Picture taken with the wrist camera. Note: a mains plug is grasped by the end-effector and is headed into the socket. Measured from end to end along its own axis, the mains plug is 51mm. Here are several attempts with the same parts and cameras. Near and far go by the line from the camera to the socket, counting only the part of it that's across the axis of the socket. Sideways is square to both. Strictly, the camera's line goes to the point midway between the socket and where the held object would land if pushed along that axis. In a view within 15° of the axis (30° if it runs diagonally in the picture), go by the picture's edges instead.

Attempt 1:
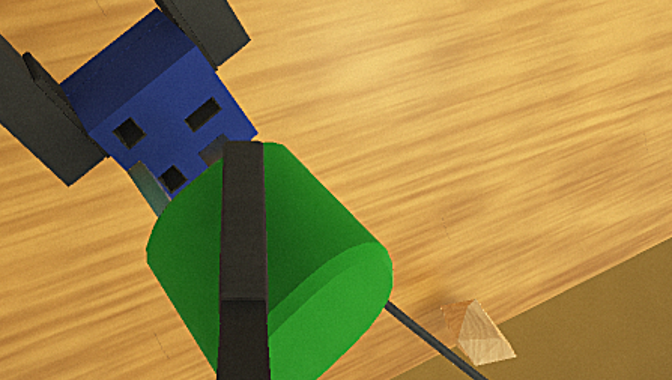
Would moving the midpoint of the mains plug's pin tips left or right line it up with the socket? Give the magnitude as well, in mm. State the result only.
3.4 mm right
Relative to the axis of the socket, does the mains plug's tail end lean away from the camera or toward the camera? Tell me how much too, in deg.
7.9° away
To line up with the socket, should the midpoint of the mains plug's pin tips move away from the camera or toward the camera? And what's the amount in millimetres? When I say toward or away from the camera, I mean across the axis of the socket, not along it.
0.2 mm toward
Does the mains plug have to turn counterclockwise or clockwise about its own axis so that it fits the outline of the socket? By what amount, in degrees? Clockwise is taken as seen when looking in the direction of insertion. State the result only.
1.6° counterclockwise

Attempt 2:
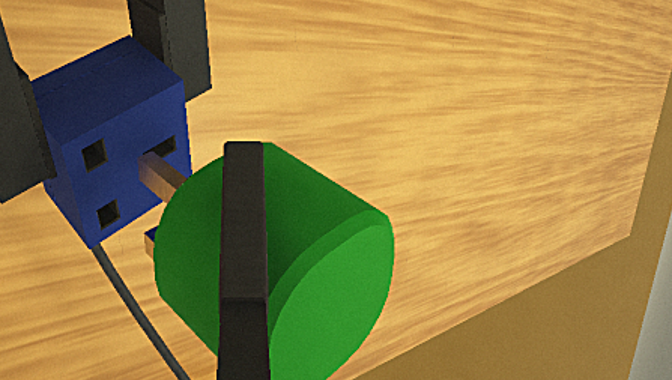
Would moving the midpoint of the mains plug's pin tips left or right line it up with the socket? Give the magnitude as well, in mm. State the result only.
4.6 mm left
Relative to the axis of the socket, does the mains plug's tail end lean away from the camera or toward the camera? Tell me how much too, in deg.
7.9° toward
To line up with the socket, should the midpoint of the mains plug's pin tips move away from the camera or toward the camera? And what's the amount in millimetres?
4.7 mm toward
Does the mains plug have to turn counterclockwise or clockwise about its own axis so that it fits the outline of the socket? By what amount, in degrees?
8.9° counterclockwise

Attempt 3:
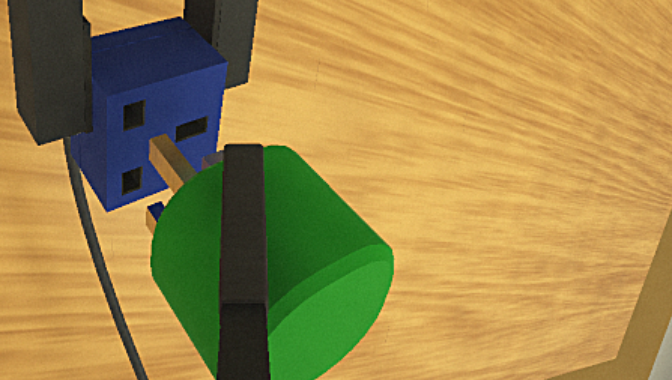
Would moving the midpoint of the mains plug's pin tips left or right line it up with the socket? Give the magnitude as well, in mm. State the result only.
0.1 mm right
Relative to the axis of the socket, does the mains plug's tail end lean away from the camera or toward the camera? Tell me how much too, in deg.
0.0°
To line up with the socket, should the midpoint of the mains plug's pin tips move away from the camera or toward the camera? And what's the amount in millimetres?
0.0 mm
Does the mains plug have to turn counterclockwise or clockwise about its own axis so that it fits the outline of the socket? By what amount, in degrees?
0.0°

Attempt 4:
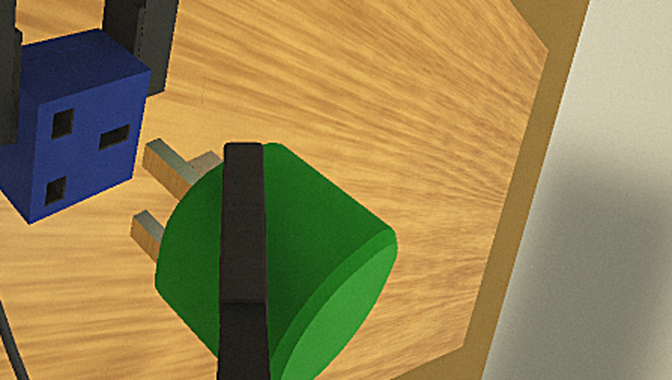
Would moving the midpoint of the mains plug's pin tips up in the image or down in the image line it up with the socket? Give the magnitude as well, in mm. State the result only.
9.4 mm down
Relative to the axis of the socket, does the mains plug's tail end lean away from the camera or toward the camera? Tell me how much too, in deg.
0.0°
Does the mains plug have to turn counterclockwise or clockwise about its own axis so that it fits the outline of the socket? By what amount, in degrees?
0.9° clockwise

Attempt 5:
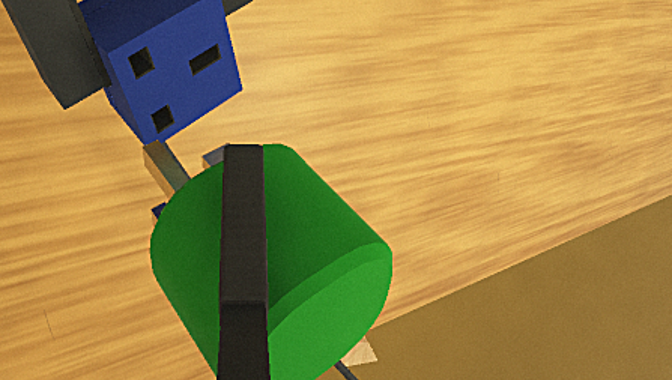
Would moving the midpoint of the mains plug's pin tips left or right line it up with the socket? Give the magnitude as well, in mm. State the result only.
15.0 mm right
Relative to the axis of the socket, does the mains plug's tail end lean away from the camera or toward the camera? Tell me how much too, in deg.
0.3° away
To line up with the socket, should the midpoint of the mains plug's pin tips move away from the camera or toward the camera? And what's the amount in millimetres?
2.8 mm toward
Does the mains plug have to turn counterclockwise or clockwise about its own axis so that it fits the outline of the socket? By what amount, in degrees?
10.7° counterclockwise

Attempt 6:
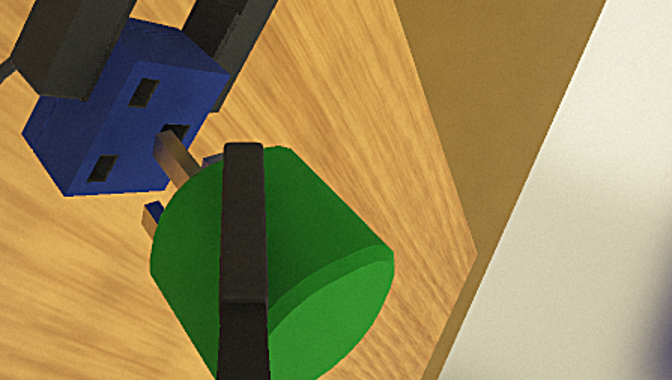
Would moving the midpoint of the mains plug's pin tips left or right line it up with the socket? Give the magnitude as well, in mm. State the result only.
1.2 mm left
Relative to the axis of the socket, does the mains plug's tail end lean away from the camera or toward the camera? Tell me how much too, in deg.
4.7° toward
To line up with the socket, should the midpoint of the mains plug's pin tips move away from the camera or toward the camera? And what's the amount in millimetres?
5.7 mm toward
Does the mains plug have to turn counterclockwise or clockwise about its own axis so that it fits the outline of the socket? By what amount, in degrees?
22.5° clockwise

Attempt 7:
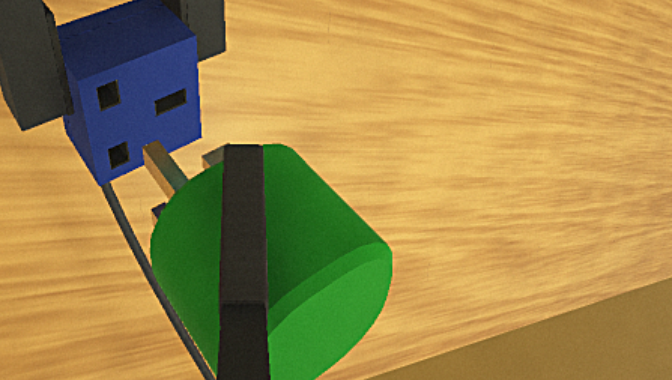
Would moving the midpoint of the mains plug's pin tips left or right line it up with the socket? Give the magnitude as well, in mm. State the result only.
0.0 mm
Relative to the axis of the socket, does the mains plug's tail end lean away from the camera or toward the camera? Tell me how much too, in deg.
0.0°
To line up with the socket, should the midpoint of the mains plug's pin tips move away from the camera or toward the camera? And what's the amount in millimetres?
0.0 mm
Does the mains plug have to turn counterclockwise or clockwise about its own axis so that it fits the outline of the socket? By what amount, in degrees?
0.0°

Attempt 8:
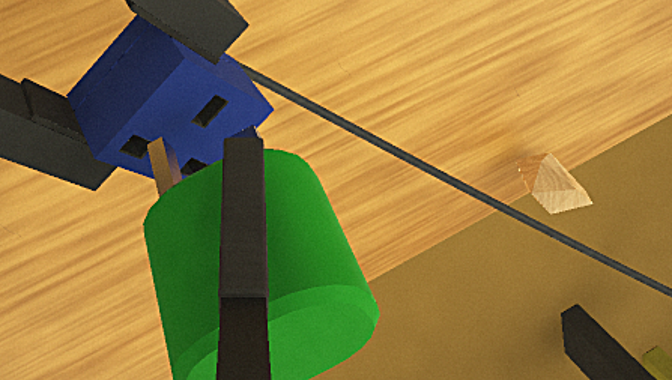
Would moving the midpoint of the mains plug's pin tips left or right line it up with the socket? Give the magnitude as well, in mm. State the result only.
2.9 mm left
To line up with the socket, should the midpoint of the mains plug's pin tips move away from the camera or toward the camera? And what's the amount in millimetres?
1.0 mm away
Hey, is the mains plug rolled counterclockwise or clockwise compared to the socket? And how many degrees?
15.4° clockwise
